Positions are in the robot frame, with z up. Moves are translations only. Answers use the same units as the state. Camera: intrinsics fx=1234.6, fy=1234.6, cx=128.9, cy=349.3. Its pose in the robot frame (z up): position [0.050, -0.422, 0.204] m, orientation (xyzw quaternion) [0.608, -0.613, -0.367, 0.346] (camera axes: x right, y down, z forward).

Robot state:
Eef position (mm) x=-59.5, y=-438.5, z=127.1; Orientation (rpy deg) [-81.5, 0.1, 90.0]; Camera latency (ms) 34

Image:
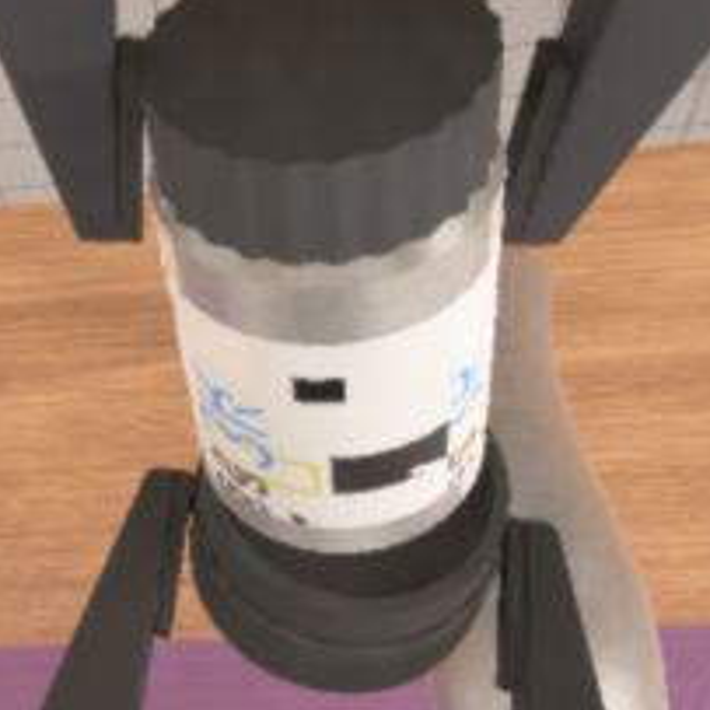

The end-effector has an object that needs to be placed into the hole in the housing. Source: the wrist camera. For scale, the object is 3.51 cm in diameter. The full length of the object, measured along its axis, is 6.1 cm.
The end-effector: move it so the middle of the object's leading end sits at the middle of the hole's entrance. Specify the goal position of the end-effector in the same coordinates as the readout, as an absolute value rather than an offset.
x=-71.9, y=-442.2, z=125.8
